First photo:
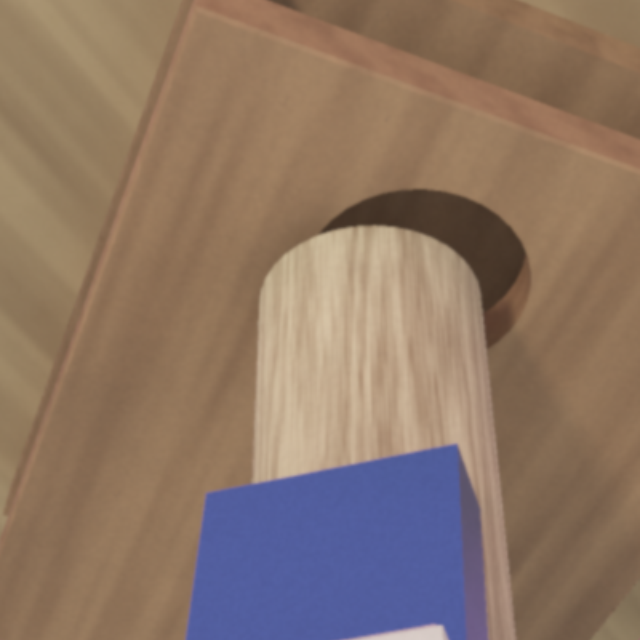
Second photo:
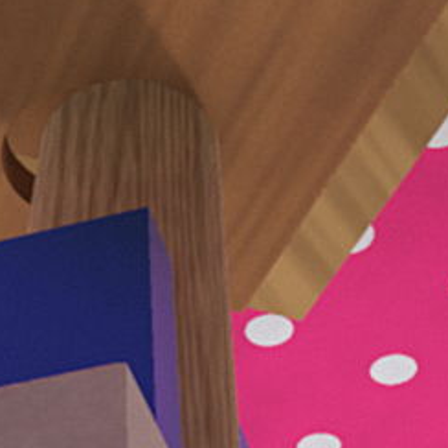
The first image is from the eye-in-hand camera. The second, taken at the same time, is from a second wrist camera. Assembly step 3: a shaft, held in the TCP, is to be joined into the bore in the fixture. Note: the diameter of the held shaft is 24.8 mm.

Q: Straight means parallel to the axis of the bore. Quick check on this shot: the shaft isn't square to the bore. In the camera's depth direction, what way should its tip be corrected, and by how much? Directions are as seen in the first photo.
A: Away from the camera, 8°
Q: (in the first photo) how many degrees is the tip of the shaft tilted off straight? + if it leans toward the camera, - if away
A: +8°
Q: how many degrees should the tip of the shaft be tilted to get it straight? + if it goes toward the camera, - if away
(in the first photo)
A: -8°
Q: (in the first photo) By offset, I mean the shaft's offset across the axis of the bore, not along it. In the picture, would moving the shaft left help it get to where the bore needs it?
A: No
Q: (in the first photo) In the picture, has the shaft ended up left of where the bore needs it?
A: Yes
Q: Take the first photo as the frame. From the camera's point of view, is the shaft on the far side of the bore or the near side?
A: The far side
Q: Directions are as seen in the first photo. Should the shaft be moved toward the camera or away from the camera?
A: toward the camera
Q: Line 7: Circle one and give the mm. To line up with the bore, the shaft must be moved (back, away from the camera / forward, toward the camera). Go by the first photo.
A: Forward, toward the camera, 1.8 mm
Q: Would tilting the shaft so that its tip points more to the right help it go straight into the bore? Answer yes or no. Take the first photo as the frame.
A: yes
